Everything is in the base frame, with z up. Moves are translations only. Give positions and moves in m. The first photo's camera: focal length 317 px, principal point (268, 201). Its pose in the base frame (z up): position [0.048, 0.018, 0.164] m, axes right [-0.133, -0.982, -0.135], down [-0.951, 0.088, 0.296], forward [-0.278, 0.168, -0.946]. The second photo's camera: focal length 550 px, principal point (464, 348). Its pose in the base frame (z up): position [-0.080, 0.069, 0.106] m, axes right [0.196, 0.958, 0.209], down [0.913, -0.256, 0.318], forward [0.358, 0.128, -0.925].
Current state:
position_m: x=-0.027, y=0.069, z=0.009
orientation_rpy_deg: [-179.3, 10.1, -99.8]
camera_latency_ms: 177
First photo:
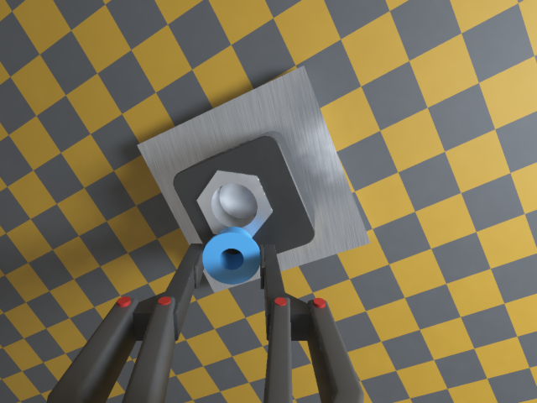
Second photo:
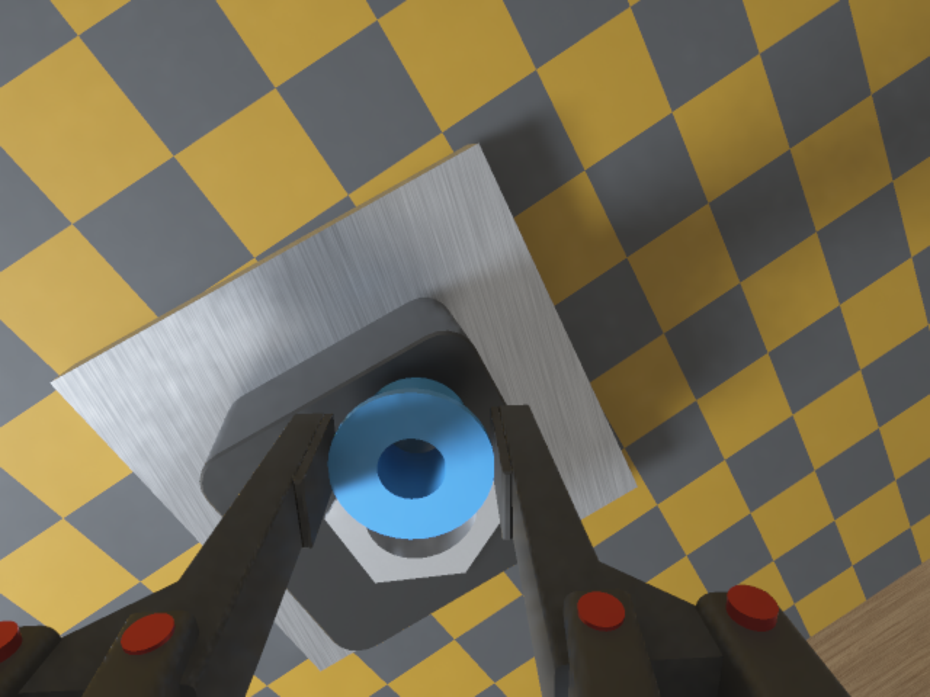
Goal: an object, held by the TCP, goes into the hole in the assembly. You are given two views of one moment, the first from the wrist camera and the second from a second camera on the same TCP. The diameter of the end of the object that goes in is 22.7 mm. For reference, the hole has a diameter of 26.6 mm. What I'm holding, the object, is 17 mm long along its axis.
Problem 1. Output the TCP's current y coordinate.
0.069
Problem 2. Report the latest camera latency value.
177 ms
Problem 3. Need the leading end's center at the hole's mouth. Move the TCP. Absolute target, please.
x=-0.005, y=0.065, z=0.007
